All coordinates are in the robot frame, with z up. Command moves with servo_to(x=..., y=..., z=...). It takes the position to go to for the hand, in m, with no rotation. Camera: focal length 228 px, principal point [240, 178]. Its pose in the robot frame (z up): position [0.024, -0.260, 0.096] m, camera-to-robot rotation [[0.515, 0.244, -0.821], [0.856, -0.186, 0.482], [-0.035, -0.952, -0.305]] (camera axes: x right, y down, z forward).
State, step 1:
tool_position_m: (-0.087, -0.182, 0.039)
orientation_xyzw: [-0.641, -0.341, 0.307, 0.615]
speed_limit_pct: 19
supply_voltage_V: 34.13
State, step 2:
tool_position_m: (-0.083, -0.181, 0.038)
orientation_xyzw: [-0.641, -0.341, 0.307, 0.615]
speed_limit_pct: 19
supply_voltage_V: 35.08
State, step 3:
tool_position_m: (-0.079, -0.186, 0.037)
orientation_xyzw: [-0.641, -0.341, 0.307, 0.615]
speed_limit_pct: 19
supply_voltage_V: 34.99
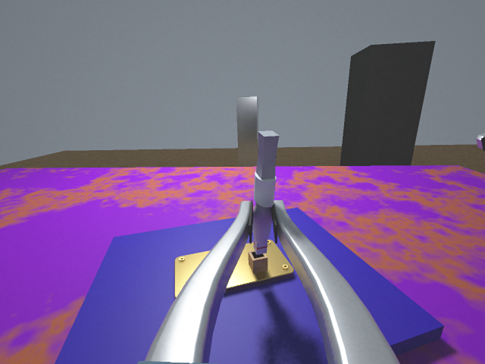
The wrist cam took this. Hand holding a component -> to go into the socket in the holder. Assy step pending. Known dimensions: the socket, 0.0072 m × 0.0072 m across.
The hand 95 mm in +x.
servo_to(x=0.016, y=-0.186, z=0.037)

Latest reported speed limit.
19%

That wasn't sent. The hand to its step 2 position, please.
servo_to(x=-0.083, y=-0.181, z=0.038)
